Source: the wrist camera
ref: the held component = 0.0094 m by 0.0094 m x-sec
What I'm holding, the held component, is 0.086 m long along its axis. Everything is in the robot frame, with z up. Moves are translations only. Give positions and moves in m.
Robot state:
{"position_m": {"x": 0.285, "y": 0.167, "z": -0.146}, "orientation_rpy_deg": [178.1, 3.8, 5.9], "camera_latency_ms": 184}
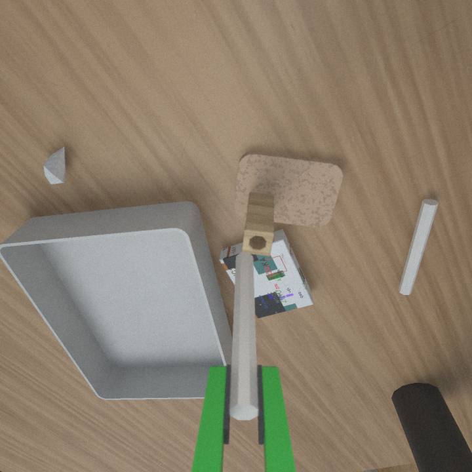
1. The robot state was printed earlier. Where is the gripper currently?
{"x": 0.285, "y": 0.167, "z": -0.146}
